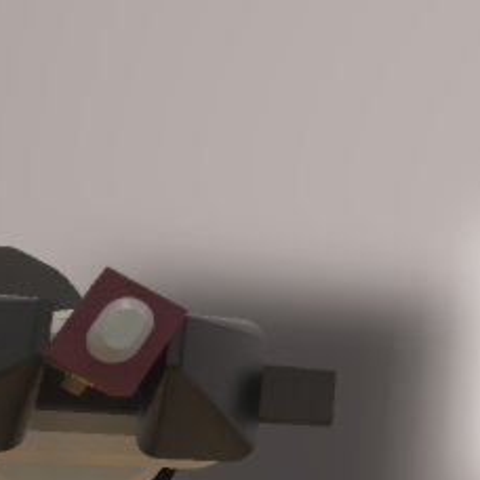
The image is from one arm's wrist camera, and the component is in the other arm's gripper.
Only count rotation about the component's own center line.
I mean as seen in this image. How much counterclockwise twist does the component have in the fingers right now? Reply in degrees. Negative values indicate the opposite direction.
-24
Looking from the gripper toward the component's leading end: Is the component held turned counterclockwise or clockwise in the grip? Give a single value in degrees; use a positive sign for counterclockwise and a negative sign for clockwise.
24
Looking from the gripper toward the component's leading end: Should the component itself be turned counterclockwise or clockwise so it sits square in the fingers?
clockwise
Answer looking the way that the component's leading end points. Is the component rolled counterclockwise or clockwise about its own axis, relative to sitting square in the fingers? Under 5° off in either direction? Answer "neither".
counterclockwise
